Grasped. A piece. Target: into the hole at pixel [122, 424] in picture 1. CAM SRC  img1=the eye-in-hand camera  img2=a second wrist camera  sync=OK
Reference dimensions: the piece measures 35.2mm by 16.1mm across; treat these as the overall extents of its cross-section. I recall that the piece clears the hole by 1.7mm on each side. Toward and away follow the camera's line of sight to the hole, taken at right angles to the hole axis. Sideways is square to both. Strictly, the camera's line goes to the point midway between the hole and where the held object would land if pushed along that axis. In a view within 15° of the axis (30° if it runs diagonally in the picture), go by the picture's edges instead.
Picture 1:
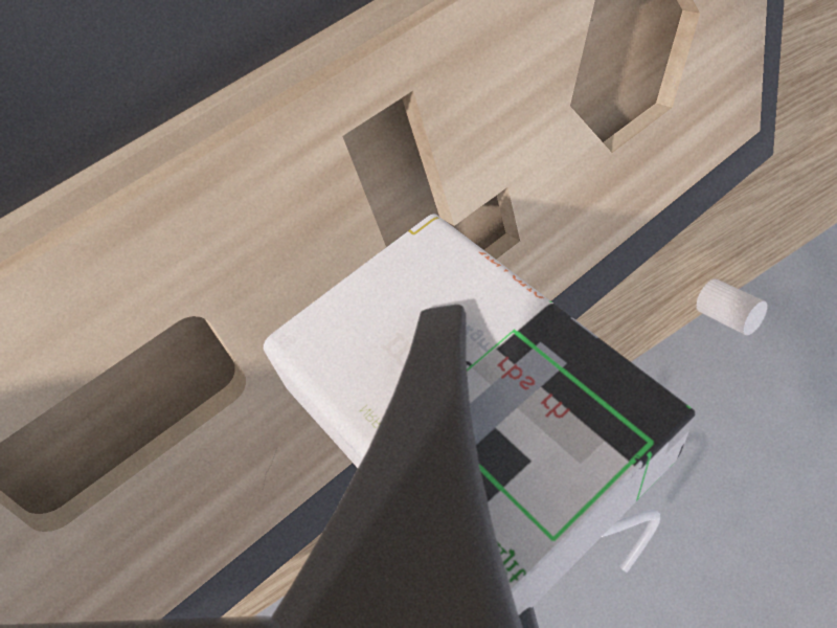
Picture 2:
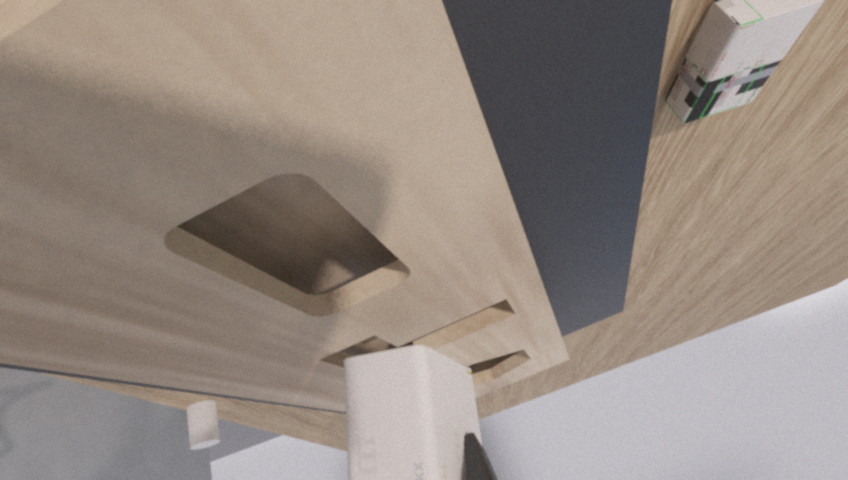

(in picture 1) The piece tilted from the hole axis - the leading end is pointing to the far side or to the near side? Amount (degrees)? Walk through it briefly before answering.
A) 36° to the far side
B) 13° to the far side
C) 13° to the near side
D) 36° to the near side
If it were straight, the piece would be seen about 43° from end-on
It's seen about 56° from end-on
Its tail end leans 56 - 43 = 13° to the far side, so its leading end points to the near side
Final answer: C

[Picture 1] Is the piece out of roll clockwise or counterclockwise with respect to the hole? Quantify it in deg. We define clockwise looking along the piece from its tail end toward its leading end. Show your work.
Across its leading end, its midline runs from x=274, y=369 to x=442, y=240
Matched to the hole, that would run from x=274, y=368 to x=442, y=242
So it's rolled about 1° counterclockwise
Final answer: Counterclockwise, 1°
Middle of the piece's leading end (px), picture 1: x=362, y=302
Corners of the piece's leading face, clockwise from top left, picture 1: x=258, y=342, x=436, y=208, x=447, y=269, x=289, y=394
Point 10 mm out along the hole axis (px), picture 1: x=144, y=461
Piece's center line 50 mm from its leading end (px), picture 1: x=600, y=521
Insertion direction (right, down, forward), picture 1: [-0.59, -0.43, 0.68]
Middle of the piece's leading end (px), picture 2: x=414, y=364
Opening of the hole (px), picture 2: x=311, y=262
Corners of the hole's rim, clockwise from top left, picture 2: x=147, y=241, x=296, y=163, x=416, y=275, x=320, y=320
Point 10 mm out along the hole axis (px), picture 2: x=327, y=325
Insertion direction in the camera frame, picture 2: [-0.32, -0.83, 0.47]
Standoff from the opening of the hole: 8.5 mm
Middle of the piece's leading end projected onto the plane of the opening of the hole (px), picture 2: x=402, y=327
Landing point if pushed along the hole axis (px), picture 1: x=335, y=281

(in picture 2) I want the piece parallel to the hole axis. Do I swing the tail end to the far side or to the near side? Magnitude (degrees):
Near side, 5°

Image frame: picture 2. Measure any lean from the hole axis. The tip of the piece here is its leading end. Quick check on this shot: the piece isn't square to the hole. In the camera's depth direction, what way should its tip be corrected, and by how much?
Away from the camera, 5°
